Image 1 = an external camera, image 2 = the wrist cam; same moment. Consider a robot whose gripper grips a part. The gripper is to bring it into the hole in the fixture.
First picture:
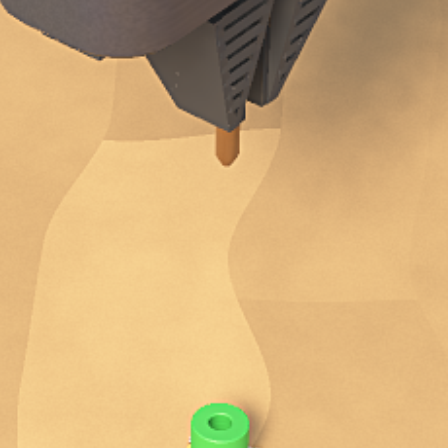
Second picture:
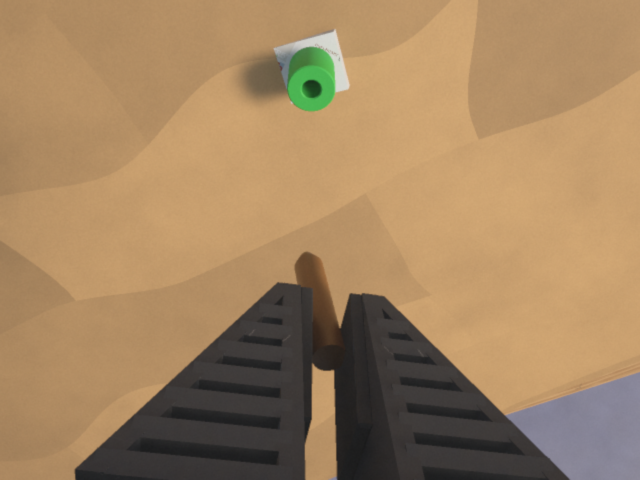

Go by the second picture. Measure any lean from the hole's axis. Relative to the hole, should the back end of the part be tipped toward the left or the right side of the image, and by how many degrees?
Toward the left side, 8 degrees
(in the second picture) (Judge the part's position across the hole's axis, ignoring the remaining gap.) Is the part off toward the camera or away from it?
away
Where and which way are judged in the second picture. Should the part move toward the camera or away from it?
toward
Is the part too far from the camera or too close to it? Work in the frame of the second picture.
Too far from the camera, by 0.7 mm.
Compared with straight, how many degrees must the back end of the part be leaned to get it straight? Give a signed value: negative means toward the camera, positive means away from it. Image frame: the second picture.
+5°
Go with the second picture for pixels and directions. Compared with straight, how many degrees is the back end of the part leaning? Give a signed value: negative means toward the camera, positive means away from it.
-5°
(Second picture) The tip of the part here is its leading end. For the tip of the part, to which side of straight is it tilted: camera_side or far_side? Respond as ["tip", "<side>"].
["tip", "far_side"]
